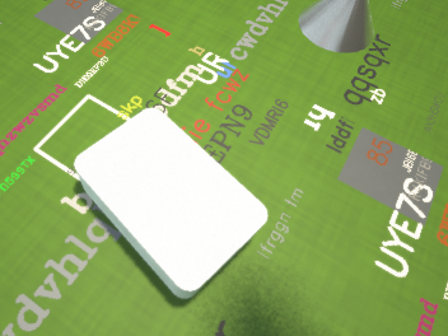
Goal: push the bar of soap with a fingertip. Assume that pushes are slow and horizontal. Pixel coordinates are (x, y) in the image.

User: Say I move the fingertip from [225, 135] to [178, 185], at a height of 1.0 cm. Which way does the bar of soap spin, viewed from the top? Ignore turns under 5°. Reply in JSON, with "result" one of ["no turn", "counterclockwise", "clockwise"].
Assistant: {"result": "no turn"}
